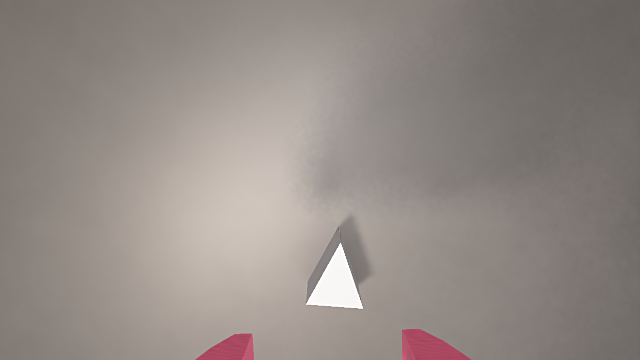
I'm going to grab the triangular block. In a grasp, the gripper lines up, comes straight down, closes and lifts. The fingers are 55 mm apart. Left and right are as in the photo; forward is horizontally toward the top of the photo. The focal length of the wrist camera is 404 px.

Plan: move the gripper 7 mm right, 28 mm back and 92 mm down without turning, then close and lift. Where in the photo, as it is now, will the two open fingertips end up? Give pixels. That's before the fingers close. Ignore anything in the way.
(290, 299) and (380, 297)

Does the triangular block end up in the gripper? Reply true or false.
true
